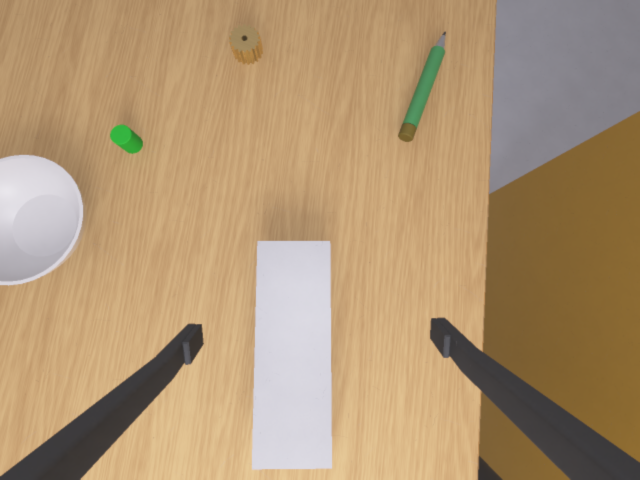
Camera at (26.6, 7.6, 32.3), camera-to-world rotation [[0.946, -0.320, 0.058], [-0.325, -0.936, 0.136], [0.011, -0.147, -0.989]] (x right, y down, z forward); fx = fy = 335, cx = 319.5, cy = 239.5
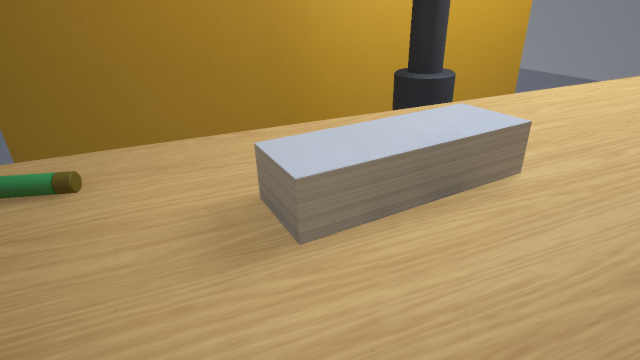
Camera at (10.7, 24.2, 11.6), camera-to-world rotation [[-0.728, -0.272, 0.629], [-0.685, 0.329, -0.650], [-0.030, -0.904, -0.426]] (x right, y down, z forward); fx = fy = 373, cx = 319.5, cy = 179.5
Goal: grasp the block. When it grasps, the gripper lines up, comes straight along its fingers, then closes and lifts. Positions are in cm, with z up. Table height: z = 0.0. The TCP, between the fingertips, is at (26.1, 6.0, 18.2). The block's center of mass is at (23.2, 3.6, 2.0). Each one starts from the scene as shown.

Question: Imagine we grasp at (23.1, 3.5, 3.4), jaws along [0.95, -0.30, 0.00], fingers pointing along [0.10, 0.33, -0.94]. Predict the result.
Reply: It's held firmly, and lifts cleanly.

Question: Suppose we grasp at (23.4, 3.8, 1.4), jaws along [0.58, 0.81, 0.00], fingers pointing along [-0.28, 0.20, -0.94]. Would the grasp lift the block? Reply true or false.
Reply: false

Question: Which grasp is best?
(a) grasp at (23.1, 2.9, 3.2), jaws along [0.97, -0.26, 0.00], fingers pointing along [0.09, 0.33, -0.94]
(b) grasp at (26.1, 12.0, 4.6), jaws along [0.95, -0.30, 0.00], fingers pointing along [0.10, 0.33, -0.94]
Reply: (a)

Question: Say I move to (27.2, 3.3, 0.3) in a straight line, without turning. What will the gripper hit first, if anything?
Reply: The block

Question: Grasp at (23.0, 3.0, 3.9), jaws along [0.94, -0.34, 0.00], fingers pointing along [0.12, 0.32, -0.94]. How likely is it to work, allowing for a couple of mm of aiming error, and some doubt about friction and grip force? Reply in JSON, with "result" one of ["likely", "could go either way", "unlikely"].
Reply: {"result": "could go either way"}

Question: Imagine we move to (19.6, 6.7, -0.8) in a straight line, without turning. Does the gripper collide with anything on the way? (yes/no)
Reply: yes

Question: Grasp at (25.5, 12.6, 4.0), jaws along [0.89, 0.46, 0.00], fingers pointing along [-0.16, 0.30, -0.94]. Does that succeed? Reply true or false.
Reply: false

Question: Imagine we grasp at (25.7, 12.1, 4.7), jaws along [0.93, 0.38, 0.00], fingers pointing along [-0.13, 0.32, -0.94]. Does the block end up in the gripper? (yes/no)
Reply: no

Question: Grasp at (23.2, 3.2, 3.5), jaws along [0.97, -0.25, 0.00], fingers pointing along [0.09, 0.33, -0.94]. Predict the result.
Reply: It's held firmly, and lifts cleanly.

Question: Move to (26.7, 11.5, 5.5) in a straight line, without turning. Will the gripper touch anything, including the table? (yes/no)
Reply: no
